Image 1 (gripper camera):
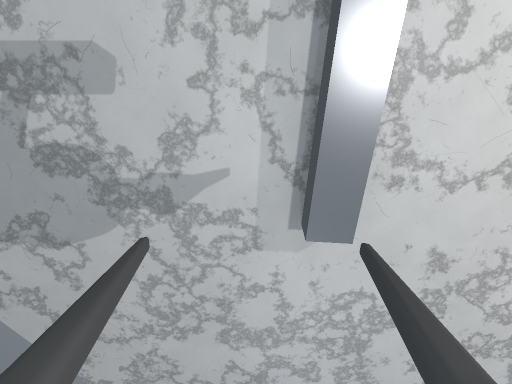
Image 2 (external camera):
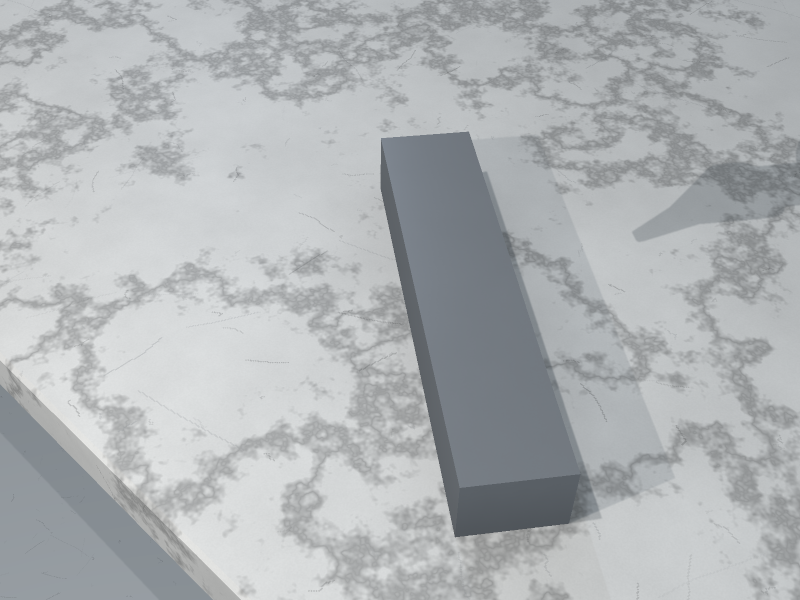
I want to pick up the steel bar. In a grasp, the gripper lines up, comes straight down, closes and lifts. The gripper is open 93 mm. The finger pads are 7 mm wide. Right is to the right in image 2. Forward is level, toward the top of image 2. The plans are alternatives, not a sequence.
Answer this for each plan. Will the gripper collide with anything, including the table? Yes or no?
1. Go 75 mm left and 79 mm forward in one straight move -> No
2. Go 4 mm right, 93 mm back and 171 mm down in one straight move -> Yes
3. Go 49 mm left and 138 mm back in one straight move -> No
